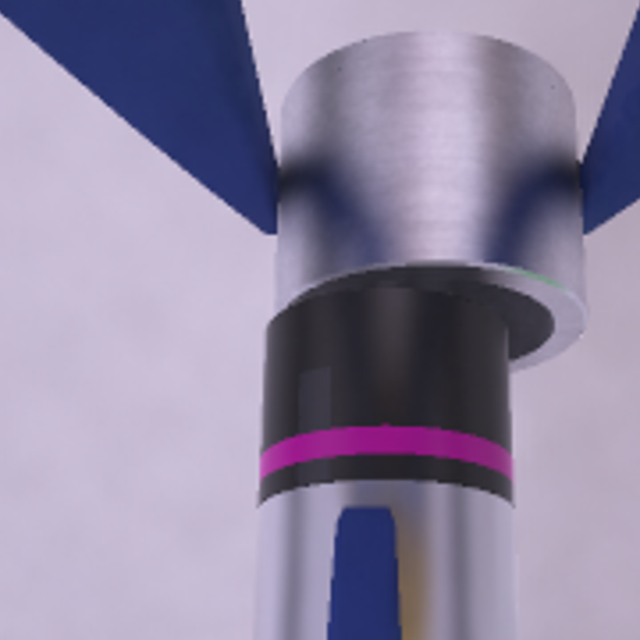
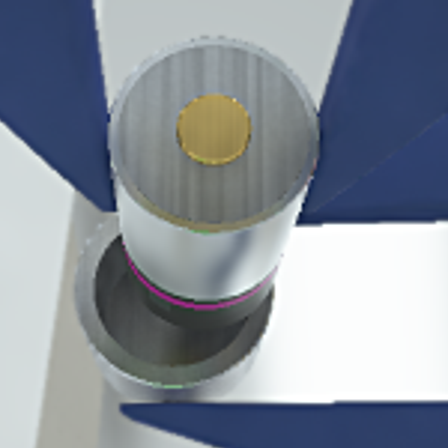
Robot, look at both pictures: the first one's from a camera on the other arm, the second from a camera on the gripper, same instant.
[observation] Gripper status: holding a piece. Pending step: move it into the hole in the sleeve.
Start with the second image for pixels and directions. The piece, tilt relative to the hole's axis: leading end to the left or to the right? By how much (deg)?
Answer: 1° left
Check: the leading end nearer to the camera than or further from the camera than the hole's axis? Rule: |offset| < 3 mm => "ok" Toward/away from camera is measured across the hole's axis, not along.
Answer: further
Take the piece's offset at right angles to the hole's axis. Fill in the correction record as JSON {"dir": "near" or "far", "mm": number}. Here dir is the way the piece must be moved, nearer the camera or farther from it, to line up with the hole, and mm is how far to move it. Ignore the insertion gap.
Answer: {"dir": "near", "mm": 4.9}
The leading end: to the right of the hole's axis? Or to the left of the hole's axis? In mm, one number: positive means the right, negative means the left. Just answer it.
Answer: 4.8
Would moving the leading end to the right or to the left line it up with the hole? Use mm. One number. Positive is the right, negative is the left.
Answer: -4.8
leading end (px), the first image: (386, 335)
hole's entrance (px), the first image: (430, 330)
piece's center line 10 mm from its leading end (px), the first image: (386, 424)
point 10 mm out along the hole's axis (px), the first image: (431, 415)
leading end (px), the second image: (201, 257)
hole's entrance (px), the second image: (173, 288)
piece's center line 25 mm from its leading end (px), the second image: (206, 205)
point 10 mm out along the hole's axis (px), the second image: (173, 271)
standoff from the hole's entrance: 2.6 mm
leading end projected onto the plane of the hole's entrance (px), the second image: (201, 261)
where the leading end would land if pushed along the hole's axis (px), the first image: (386, 314)
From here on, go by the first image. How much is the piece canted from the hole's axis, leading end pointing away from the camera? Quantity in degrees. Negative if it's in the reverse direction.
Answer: 1
